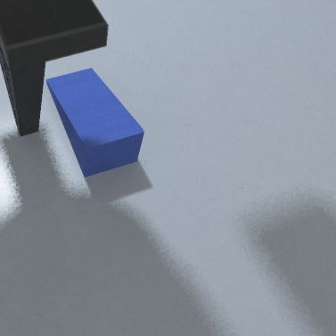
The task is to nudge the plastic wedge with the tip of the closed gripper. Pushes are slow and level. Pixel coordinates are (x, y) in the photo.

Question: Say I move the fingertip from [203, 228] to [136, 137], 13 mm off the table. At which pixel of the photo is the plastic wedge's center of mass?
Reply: [94, 121]

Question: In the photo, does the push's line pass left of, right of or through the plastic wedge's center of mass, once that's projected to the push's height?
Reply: Right of it

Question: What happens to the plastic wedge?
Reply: It slides, and turns counterclockwise by about 5° (seen from above).
